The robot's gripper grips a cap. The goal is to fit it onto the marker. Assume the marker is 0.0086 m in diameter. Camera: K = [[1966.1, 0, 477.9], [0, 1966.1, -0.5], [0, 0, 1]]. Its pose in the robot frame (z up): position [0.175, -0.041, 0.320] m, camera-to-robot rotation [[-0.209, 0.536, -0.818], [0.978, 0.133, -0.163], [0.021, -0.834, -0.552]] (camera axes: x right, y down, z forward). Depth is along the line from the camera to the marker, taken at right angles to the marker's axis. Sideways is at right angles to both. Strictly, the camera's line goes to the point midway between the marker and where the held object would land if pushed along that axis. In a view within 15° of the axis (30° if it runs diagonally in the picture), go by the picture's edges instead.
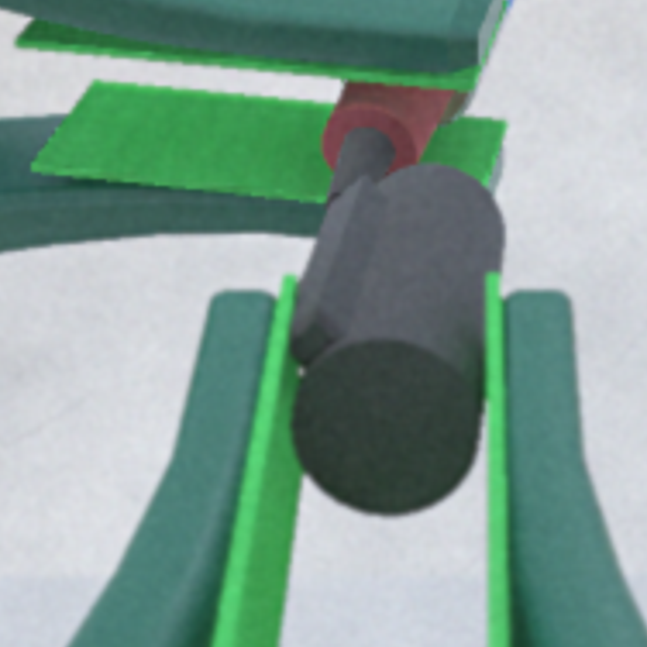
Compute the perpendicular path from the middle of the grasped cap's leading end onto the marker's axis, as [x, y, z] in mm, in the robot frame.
[0.0, -7.3, -0.1]
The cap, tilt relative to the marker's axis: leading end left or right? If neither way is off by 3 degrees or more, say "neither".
neither
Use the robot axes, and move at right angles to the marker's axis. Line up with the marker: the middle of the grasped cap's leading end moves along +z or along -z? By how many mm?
-z, 0.1 mm
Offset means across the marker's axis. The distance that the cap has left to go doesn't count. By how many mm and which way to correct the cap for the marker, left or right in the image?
6.9 mm left
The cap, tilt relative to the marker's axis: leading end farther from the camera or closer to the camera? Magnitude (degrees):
farther, 18 degrees
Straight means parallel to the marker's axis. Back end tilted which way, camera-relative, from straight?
Toward the camera.
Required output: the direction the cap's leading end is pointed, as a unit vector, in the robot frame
[-0.93, -0.13, -0.35]
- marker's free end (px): (341, 206)
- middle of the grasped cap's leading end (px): (431, 233)
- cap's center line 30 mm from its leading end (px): (390, 405)
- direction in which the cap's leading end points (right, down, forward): [0.06, -0.22, 0.97]
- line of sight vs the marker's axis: 38 degrees
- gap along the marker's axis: 1.7 mm
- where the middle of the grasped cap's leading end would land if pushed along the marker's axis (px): (436, 220)
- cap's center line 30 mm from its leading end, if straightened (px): (318, 516)
